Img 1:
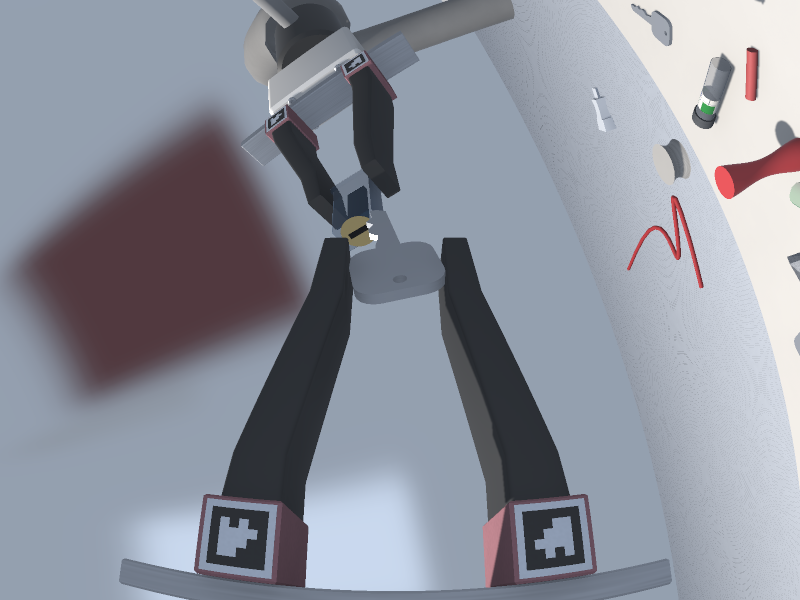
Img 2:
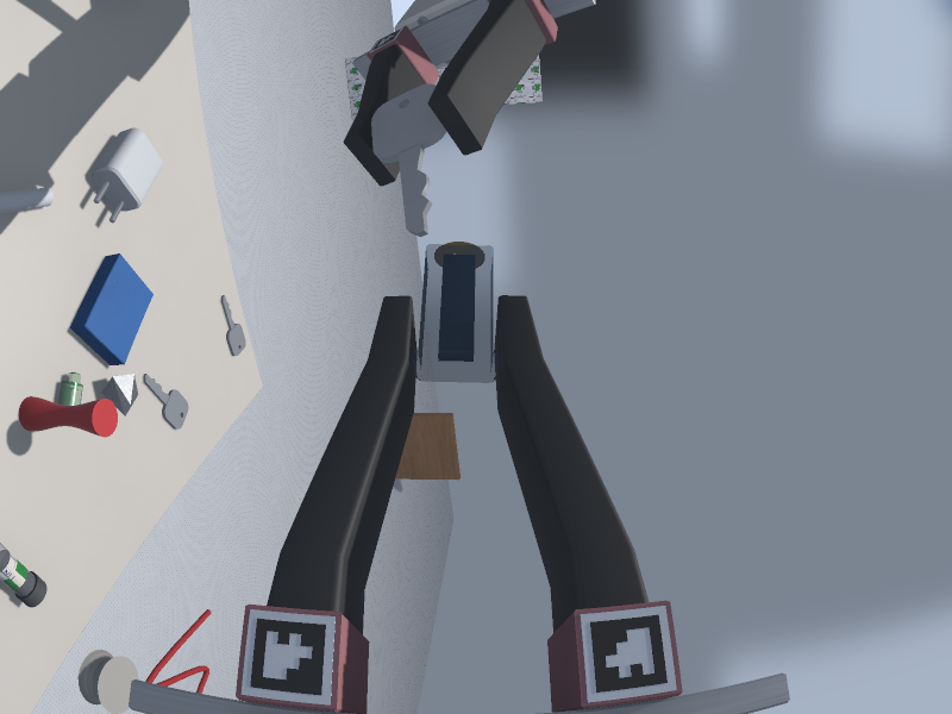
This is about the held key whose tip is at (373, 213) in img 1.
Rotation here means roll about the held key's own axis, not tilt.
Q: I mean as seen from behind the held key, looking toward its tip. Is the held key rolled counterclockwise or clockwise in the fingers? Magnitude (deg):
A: Counterclockwise, 7°
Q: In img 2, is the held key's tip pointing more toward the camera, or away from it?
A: Toward
